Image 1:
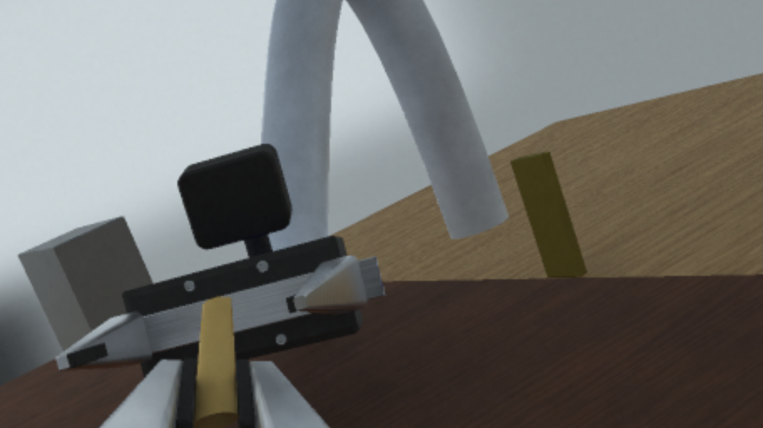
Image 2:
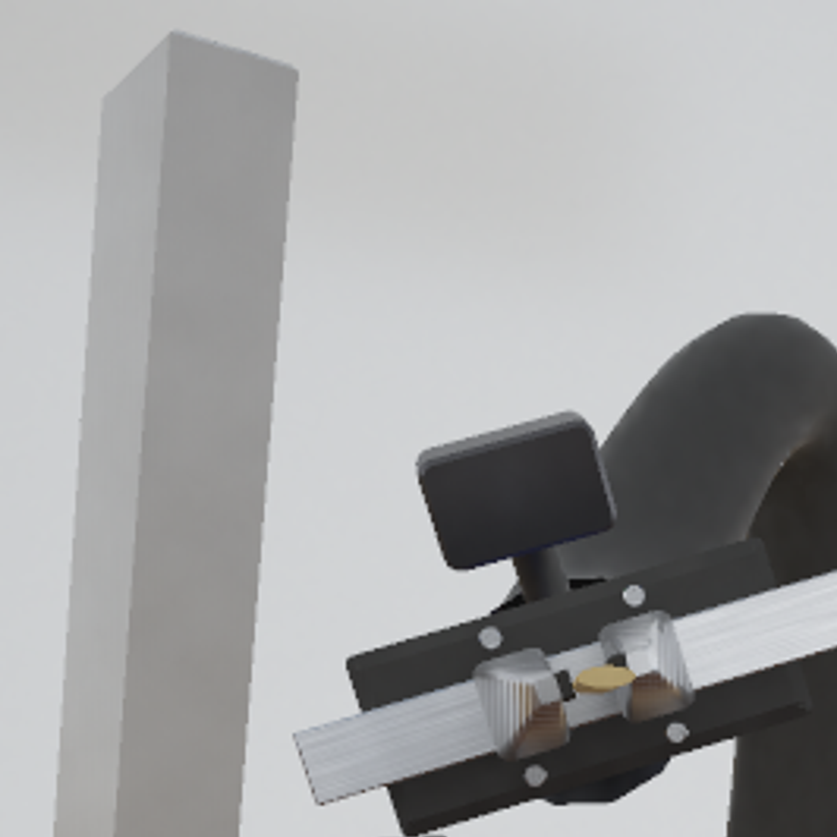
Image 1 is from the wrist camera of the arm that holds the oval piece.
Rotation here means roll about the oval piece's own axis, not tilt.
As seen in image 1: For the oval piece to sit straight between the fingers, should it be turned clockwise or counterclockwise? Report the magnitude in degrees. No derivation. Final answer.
15 degrees clockwise
